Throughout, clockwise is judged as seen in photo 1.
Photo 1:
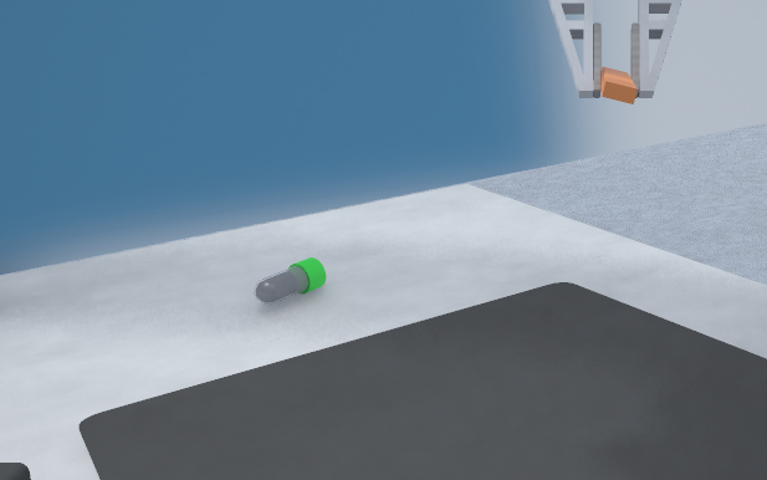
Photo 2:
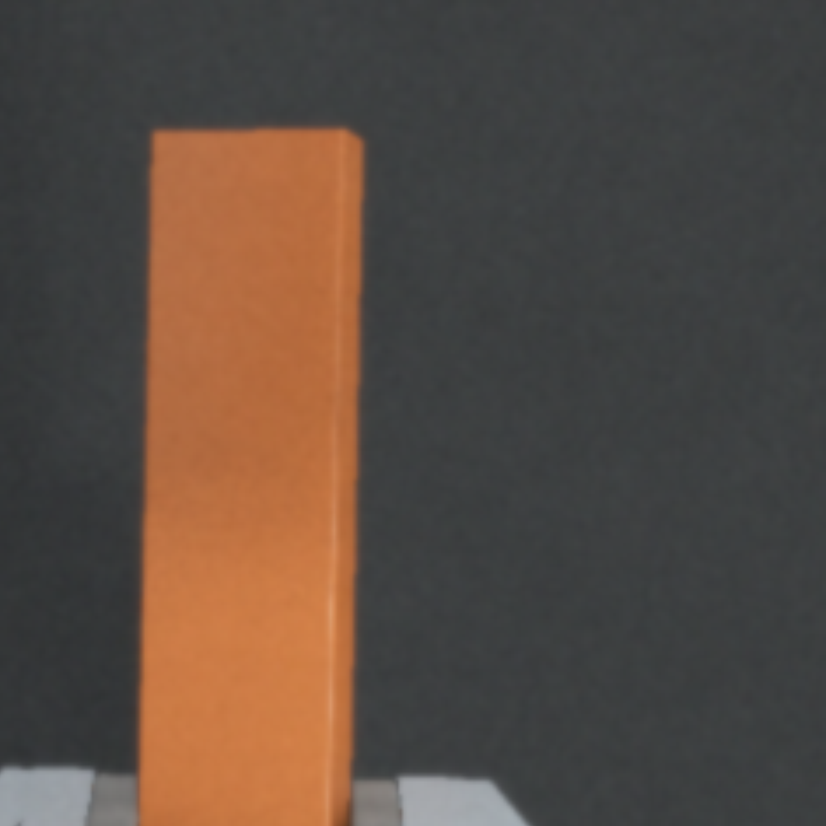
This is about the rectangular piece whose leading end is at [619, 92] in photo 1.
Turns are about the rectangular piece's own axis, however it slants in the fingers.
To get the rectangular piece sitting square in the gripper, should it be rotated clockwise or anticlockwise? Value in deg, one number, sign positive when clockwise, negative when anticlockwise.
-14
